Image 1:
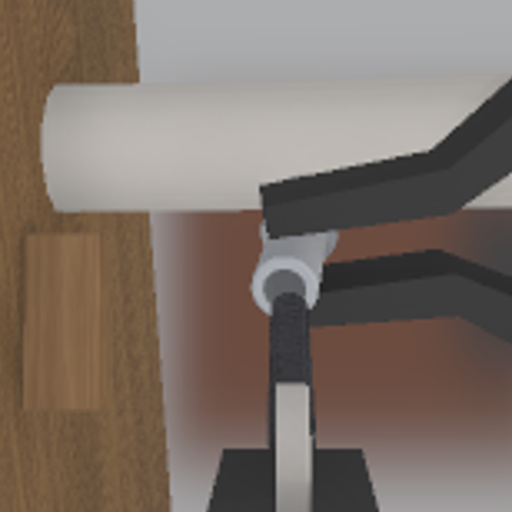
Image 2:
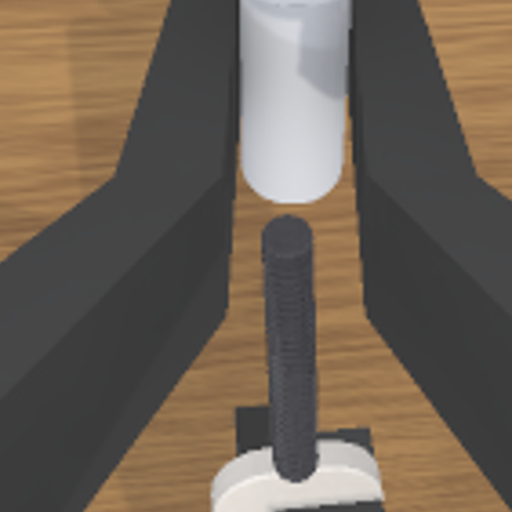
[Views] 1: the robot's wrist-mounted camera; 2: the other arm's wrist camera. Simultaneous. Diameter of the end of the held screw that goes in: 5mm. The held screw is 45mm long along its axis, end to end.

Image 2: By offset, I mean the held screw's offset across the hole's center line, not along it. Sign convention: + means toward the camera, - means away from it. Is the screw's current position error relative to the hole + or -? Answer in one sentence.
The error is +.
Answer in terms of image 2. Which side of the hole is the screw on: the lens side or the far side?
the lens side
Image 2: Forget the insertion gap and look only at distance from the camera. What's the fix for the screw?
Move it away from the camera.
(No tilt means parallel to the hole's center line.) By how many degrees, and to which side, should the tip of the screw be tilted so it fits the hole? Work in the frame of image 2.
2° to the right
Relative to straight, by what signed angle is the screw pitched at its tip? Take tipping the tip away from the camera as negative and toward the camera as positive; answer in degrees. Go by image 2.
-5°
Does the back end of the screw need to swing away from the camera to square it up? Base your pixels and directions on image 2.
Yes
